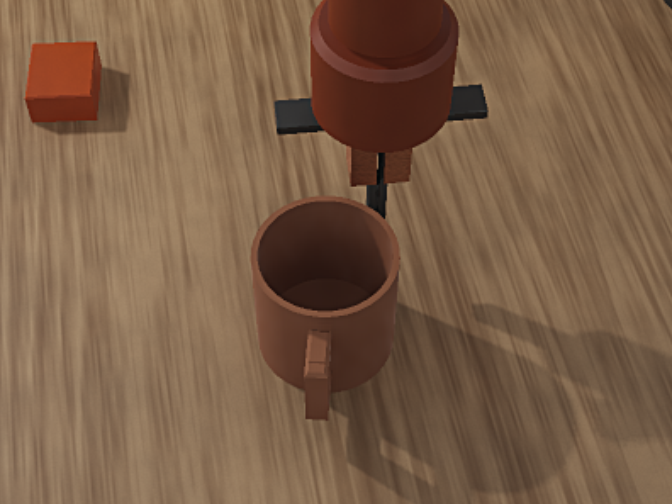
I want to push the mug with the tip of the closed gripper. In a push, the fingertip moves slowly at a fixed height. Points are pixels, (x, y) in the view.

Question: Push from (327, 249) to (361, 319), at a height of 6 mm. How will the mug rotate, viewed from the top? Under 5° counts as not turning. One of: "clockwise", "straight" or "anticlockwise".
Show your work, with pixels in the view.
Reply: In the view, it goes mostly down.
The center of mass is at (324, 311). Projected to the push's height, it's at (325, 337).
The push's line passes right of the center of mass.
Pushing down, right of the center of mass, turns it clockwise.
Answer: clockwise
